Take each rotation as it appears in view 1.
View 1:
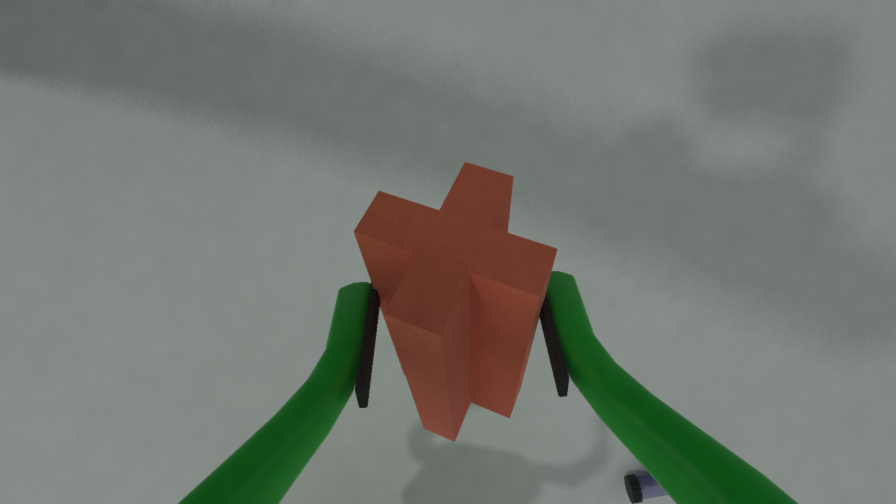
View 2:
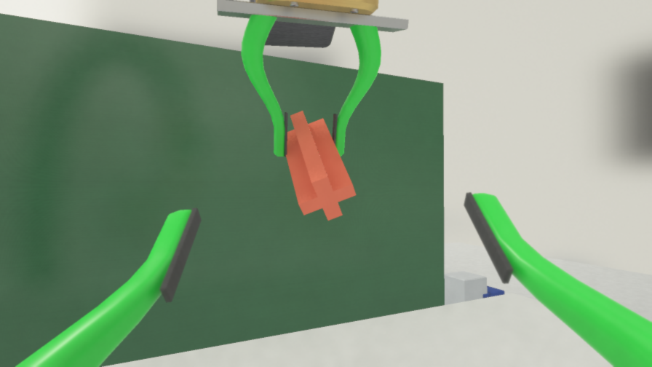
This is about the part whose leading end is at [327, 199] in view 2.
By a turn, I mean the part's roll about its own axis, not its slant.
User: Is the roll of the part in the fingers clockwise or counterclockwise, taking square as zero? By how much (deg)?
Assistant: 26° clockwise
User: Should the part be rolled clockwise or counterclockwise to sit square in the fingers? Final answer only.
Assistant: counterclockwise
